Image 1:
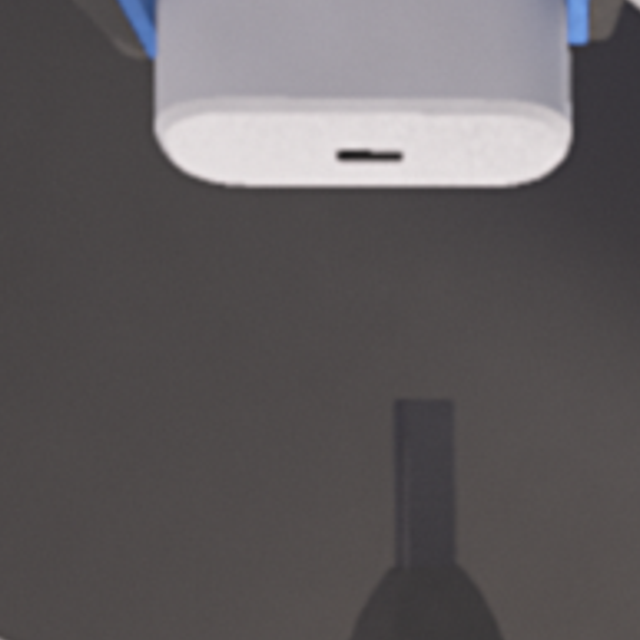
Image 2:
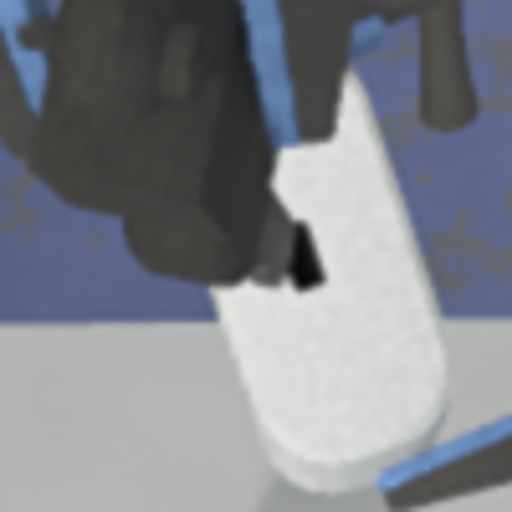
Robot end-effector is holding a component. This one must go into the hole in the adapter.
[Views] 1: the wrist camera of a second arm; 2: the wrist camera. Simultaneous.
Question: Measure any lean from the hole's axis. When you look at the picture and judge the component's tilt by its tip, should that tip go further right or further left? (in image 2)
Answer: The tip should go further left.
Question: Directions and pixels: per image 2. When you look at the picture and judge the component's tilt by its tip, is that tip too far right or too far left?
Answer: The tip is too far right.
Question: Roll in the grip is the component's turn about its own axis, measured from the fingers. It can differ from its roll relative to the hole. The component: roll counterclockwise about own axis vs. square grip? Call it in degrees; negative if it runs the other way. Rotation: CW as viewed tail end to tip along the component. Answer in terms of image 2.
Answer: -16
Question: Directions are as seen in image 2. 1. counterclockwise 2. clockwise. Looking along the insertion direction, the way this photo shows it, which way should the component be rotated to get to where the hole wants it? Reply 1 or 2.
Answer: 1
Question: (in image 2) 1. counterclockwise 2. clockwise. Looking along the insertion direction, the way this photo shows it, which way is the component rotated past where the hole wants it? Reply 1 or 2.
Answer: 2
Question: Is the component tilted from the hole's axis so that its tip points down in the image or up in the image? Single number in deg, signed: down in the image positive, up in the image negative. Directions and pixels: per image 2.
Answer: -3
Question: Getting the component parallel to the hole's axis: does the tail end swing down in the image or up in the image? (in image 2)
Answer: Up
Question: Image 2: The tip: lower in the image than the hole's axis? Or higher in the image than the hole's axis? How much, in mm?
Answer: 6.2 mm lower
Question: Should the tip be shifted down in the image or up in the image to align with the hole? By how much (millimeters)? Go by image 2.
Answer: 6.2 mm up
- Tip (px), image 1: [424, 400]
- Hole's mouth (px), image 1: [369, 156]
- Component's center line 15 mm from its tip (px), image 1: [425, 548]
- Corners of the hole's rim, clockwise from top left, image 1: [336, 150], [401, 150], [401, 162], [337, 162]
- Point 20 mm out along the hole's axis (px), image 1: [370, 348]
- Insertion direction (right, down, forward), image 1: [-0.02, -0.98, 0.17]
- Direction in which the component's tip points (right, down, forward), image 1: [-0.01, -1.00, 0.03]
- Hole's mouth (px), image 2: [300, 256]
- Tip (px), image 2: [274, 252]
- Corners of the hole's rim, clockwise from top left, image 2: [274, 229], [305, 219], [326, 282], [295, 293]
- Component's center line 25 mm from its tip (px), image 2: [217, 177]
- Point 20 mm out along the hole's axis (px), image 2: [297, 195]
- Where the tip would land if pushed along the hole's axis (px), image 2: [281, 320]
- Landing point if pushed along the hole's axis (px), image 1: [421, 170]
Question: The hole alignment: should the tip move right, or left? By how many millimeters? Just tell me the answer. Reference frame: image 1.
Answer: 5.3 mm left
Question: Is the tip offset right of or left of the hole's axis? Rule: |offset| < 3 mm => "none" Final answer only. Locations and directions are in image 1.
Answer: Right
